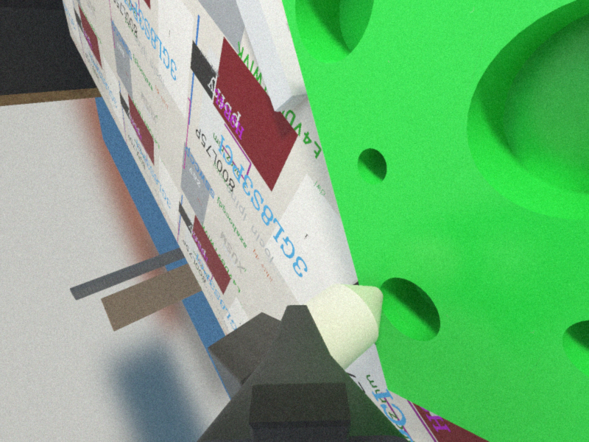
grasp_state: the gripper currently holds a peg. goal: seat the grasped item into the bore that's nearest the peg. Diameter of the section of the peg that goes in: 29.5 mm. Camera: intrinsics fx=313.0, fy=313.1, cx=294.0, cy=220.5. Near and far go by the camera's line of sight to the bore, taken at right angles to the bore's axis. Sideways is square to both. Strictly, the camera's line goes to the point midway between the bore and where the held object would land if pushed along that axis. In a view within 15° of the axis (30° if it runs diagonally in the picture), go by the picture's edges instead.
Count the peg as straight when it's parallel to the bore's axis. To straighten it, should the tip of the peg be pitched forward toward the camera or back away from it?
The tip should be pitched back away from the camera.

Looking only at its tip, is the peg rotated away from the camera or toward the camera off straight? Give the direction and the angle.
Toward the camera, 4°

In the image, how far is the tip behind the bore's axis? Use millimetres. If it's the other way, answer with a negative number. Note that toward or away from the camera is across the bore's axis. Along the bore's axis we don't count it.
6

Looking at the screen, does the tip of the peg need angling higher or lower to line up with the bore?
Lower

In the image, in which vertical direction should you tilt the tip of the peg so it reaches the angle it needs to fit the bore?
Down

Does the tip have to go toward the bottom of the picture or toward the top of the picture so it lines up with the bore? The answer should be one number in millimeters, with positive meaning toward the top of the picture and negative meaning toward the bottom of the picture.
-13

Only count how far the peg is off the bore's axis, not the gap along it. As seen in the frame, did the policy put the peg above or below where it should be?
Above
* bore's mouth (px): [407, 309]
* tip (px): [376, 293]
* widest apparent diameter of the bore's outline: 75 px
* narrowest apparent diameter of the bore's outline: 46 px
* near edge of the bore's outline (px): [428, 295]
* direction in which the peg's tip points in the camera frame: [0.77, -0.39, 0.50]
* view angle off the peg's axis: 55 deg
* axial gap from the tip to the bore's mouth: 3 mm
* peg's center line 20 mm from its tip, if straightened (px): [347, 314]
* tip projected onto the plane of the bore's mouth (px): [380, 290]
